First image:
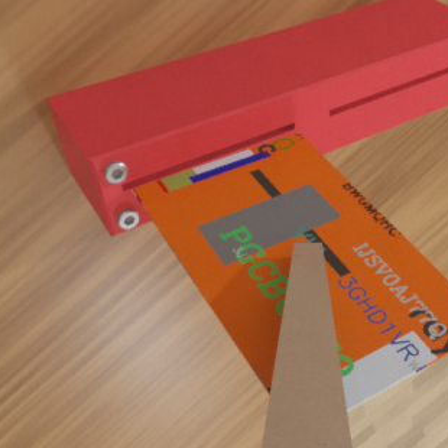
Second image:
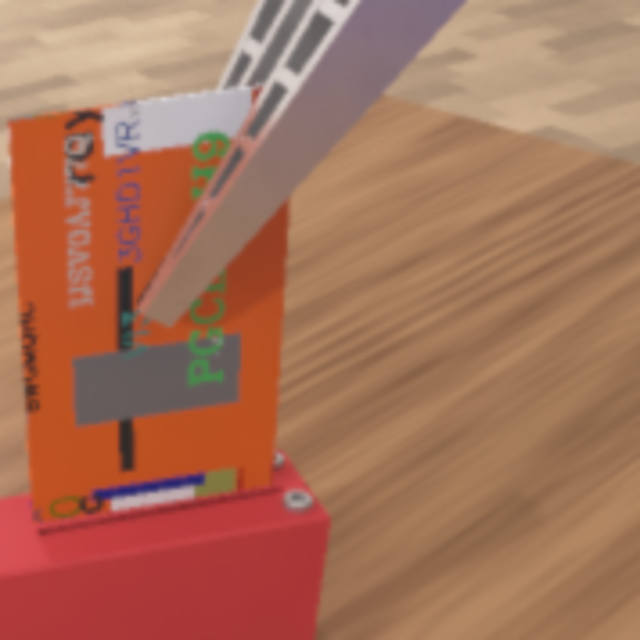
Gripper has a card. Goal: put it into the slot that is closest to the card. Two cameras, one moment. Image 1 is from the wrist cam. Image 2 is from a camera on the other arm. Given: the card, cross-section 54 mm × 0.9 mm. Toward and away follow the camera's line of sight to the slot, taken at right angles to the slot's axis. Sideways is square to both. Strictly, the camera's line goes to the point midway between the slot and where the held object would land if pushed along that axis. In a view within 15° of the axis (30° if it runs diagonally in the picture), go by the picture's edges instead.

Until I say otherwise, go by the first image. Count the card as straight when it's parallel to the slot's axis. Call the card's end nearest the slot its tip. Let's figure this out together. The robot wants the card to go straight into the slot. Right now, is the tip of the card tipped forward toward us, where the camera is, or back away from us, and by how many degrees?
Forward toward us, 4 degrees.
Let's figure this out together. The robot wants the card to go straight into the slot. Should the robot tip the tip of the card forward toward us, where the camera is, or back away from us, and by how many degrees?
Back away from us, 4 degrees.
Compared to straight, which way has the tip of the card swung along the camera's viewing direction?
Toward the camera
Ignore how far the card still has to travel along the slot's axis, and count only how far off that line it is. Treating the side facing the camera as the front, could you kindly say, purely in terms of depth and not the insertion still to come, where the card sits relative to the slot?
Behind it
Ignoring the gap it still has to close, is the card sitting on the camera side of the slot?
No
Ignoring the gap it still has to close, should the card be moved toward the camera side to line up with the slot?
Yes
